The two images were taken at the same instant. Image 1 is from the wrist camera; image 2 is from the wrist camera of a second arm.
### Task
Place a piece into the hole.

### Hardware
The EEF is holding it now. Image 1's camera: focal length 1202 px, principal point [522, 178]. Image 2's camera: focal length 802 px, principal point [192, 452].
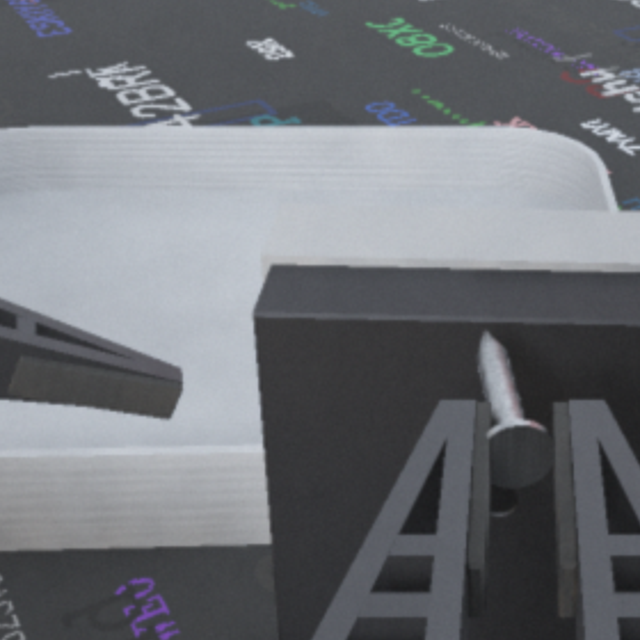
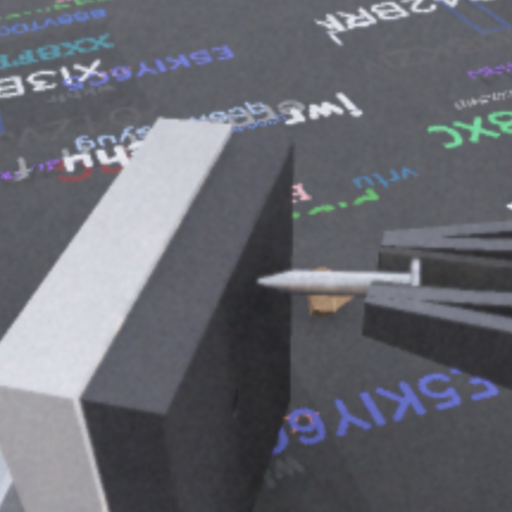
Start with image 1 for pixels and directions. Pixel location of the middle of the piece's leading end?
[485, 332]
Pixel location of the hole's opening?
[498, 500]
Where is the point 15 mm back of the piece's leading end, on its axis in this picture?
[501, 396]
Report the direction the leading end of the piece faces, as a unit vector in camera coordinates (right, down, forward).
[-0.16, -0.43, 0.89]
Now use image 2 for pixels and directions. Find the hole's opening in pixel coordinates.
[236, 402]
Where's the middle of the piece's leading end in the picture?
[258, 281]
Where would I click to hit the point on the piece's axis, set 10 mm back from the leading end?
[314, 283]
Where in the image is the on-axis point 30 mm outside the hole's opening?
[377, 427]
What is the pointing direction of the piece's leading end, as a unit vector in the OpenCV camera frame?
[-0.99, -0.07, 0.16]
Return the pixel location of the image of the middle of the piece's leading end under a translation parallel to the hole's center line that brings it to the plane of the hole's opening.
[224, 277]
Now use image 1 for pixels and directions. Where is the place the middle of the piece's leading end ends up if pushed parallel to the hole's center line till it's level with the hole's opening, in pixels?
[487, 309]
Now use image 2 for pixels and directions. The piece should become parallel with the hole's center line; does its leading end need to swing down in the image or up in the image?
up
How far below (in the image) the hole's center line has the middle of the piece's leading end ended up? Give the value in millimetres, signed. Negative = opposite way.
-23.8
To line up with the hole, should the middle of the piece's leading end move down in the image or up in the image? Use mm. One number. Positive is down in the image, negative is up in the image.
+23.8
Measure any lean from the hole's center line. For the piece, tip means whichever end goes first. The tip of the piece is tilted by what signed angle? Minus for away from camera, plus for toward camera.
+7°
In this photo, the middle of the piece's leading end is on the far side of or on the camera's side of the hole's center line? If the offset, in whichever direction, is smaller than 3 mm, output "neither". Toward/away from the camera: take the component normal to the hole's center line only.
camera's side
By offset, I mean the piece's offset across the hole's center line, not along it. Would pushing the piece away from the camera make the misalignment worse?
No
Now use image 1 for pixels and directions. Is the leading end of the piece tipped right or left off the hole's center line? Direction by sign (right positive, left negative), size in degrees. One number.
-9
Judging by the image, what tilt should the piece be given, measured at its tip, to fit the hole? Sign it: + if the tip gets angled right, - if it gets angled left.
9°
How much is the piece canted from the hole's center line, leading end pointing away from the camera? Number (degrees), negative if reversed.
0
